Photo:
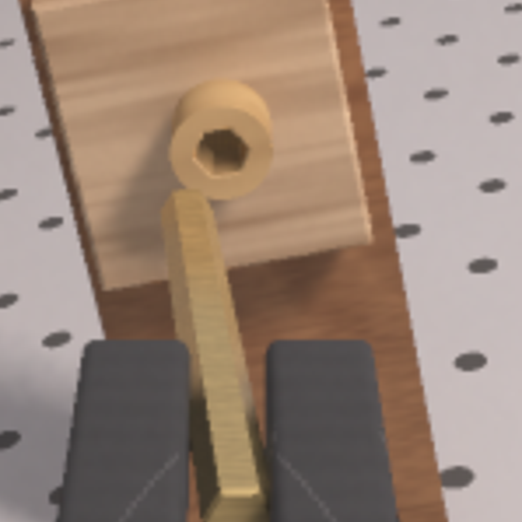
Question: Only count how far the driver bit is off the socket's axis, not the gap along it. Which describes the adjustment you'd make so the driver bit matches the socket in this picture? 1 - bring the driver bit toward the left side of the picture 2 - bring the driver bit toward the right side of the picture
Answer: 2

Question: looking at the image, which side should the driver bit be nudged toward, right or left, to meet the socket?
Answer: right

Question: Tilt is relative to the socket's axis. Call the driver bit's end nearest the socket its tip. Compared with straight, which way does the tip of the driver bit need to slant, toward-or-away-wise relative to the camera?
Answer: Toward the camera

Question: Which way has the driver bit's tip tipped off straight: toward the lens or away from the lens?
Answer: Away from the lens, by 6°.

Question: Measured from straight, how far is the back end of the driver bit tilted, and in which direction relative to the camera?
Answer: 6°, toward the camera

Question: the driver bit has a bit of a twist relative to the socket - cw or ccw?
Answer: cw

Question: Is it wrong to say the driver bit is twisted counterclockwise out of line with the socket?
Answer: Yes

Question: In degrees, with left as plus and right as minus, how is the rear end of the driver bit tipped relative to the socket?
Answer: -4°

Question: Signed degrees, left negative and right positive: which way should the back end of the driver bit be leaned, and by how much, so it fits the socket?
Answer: -4°

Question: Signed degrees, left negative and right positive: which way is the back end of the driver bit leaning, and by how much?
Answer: +4°
